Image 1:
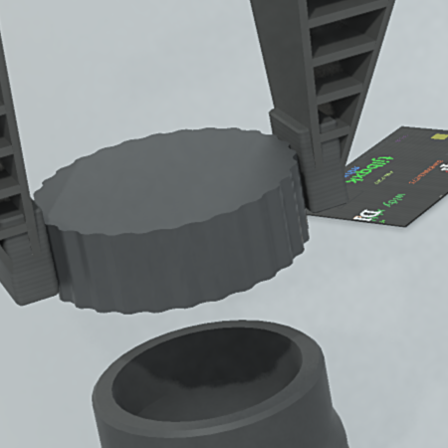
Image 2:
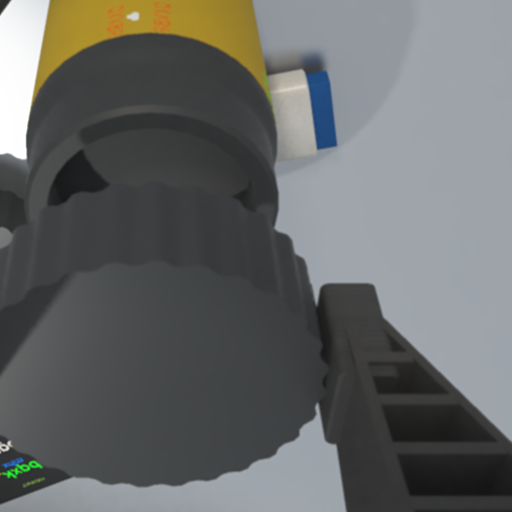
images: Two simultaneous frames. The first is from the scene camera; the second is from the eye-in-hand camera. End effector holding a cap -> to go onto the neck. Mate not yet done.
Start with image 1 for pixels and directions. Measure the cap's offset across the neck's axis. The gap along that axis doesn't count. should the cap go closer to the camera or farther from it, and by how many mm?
closer to the camera, 2.3 mm

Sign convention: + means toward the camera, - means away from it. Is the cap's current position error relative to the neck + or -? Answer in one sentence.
The error is -.

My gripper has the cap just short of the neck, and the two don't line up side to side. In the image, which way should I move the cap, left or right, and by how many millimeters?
Right, 1.2 mm

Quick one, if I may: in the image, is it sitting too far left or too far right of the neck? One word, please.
left

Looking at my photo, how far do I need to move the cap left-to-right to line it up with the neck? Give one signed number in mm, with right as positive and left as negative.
+1.2 mm
